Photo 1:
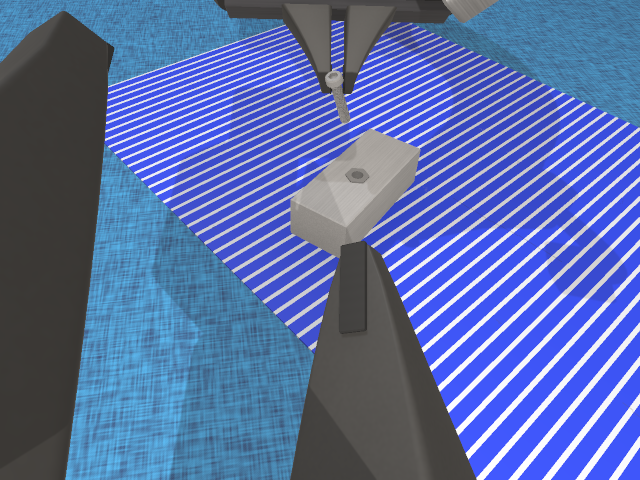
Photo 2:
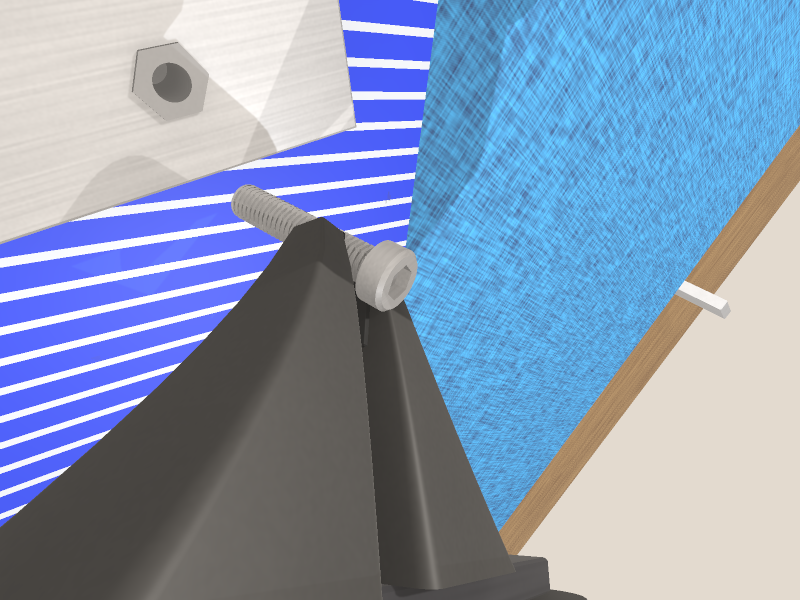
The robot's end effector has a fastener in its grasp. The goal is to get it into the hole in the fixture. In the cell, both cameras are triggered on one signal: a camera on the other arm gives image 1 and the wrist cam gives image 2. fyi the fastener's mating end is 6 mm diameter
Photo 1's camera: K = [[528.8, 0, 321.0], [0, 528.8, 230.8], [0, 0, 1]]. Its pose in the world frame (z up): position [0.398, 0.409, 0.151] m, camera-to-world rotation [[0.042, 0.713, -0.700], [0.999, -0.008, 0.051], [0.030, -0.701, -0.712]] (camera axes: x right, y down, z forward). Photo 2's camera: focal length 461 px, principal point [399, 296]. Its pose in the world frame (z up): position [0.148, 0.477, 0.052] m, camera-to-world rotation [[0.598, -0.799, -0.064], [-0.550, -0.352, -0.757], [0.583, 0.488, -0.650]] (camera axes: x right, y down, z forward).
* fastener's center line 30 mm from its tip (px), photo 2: [388, 276]
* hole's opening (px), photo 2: [172, 83]
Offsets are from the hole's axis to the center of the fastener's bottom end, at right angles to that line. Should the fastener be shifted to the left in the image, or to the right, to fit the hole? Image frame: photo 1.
It should be shifted to the right.
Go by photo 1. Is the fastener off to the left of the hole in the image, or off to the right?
It's off to the left.
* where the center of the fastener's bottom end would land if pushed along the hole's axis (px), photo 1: [342, 166]
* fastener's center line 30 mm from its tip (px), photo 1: [334, 78]
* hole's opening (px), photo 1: [357, 174]
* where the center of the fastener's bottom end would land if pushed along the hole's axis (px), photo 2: [187, 144]
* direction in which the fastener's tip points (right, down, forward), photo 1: [0.24, 0.55, 0.80]
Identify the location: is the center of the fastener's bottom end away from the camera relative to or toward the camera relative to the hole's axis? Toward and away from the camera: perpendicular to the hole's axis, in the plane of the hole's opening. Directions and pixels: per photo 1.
away
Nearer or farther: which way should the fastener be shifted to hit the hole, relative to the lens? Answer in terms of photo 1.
Nearer
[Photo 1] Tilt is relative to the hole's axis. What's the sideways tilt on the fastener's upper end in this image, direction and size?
Left, 15°
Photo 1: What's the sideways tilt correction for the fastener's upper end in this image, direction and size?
Right, 15°
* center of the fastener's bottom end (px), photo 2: [245, 200]
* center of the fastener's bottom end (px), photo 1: [345, 119]
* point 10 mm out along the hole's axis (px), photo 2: [186, 93]
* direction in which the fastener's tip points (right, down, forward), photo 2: [-0.80, -0.44, 0.42]
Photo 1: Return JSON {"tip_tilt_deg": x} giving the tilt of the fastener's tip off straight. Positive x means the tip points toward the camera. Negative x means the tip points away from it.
{"tip_tilt_deg": -11}
